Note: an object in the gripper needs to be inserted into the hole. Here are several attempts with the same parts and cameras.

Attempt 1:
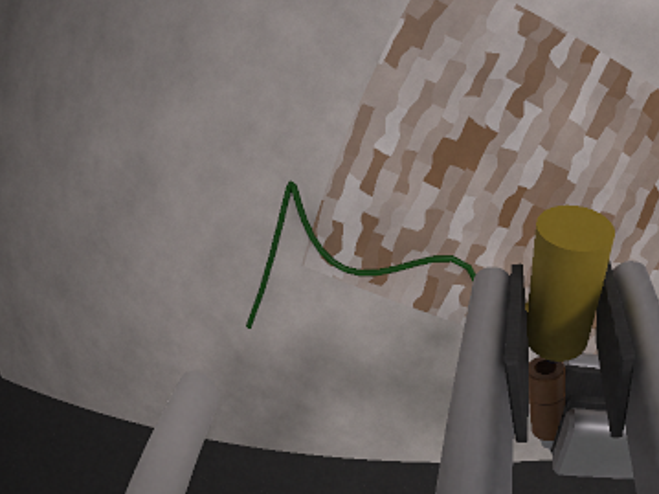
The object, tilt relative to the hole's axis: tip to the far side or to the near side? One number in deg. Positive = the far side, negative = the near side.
13
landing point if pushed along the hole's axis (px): (553, 366)

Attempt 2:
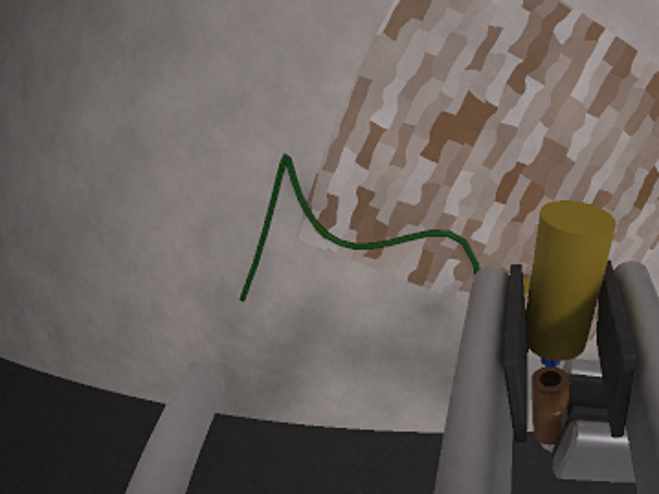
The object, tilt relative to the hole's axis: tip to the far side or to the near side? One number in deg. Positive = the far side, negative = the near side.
-1
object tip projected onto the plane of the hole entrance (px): (550, 382)

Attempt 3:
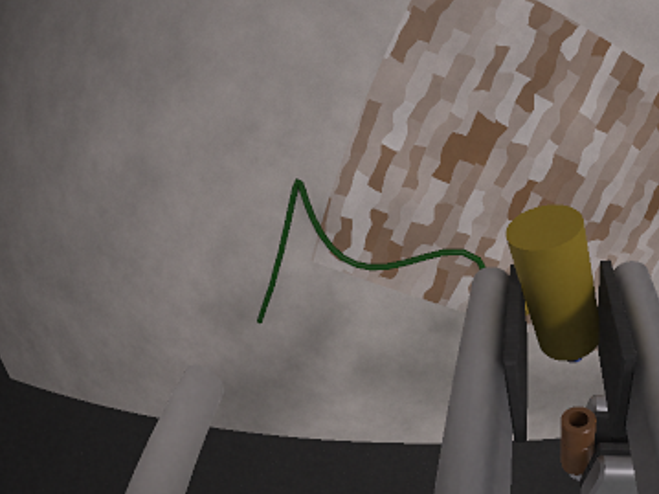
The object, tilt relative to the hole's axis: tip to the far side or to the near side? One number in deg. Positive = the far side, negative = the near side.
7
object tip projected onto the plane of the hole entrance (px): (573, 411)

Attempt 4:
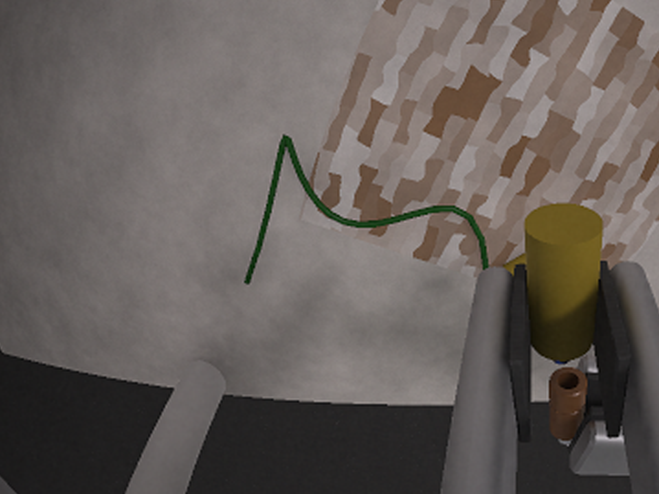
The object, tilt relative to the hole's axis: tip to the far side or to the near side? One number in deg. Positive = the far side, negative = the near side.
0
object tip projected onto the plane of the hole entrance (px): (560, 378)

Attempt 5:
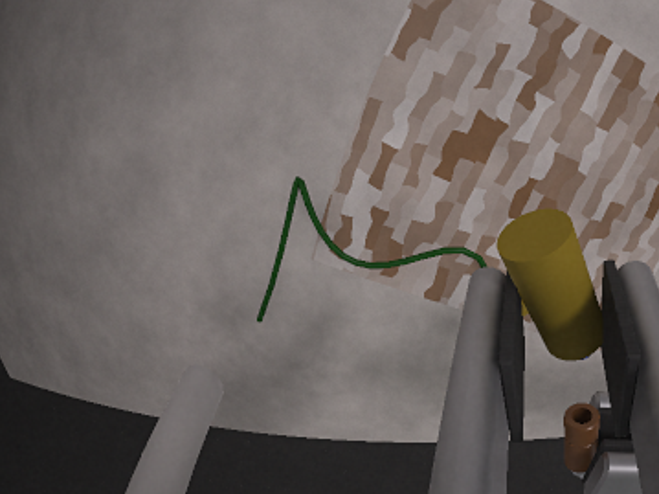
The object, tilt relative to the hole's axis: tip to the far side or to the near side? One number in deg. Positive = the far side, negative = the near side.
11
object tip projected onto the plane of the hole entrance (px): (580, 405)

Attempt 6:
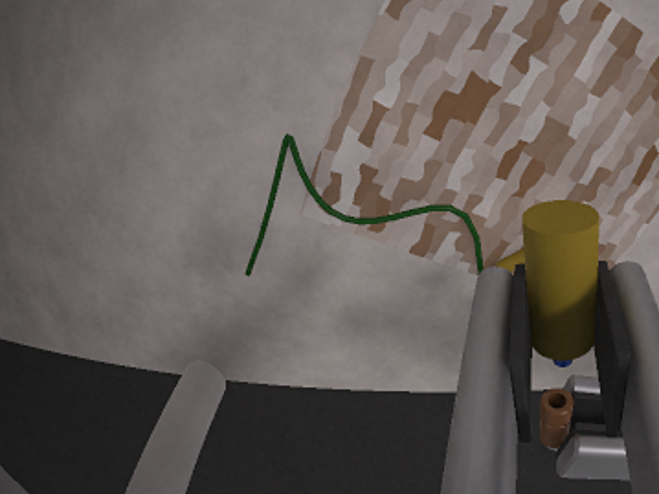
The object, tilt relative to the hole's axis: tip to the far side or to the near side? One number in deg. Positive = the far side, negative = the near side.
-7
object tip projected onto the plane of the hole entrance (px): (557, 417)

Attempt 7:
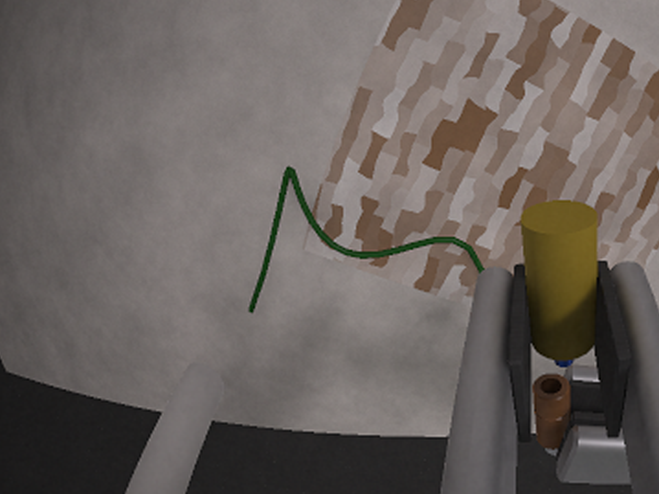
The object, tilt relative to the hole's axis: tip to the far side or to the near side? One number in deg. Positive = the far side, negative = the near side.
0
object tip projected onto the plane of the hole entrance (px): (564, 390)

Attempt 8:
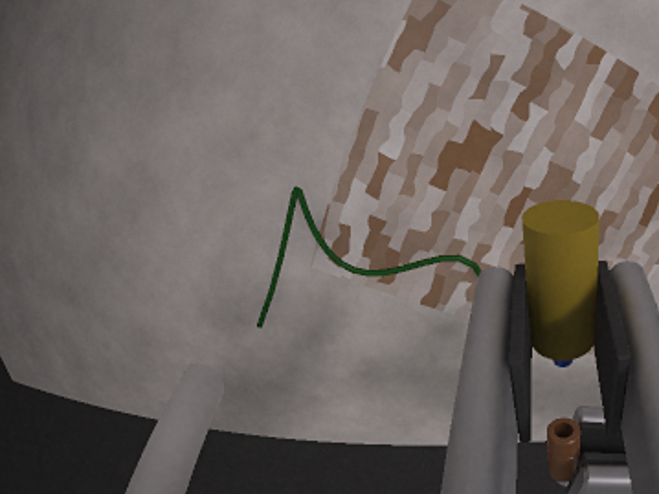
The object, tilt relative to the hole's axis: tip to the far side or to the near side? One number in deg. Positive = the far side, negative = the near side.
0
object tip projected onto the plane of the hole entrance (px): (563, 430)
